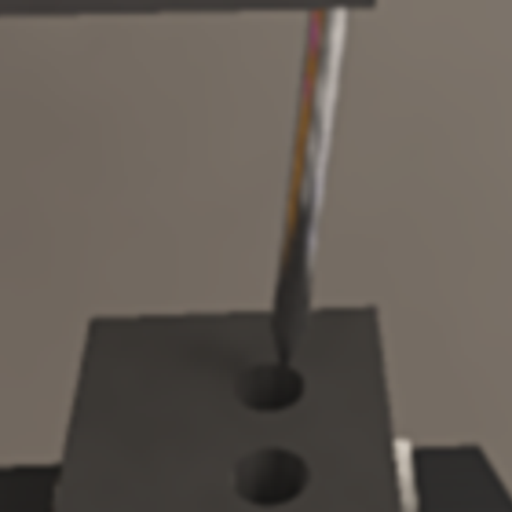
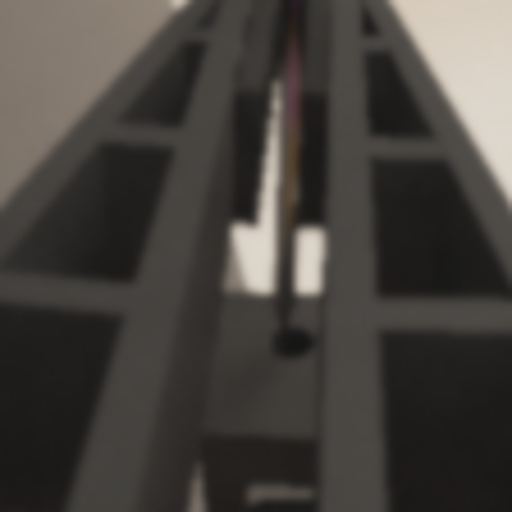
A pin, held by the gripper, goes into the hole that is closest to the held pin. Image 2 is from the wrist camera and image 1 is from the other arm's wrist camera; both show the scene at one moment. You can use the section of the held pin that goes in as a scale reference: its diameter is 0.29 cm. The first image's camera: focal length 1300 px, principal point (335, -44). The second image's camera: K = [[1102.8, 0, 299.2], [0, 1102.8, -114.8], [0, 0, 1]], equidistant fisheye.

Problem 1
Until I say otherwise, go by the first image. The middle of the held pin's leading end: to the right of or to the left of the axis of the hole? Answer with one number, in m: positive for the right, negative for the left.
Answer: 0.0011
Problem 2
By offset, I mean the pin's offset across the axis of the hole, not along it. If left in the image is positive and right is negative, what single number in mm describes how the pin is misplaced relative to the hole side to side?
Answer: -1.1 mm
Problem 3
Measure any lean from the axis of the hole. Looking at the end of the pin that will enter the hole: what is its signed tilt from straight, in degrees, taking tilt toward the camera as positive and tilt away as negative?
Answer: -2°
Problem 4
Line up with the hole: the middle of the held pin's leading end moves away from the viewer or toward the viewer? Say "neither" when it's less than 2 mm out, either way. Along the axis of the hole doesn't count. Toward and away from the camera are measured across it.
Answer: neither
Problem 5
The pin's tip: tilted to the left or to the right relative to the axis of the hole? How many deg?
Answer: left, 7°
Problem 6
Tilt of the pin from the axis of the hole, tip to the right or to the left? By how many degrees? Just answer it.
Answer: left, 7°
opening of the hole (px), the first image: (269, 387)
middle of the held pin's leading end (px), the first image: (283, 368)
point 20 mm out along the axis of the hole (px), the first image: (261, 157)
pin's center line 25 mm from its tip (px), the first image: (320, 82)
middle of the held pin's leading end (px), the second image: (283, 330)
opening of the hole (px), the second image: (291, 342)
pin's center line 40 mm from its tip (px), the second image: (294, 20)
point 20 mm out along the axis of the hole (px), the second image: (289, 214)
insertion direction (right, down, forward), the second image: [0.01, 0.92, 0.38]
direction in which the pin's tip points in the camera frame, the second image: [-0.03, 0.96, 0.26]
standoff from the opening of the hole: 0.0009 m
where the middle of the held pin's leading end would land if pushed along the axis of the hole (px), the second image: (283, 335)
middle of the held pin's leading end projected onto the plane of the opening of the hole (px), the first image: (283, 377)
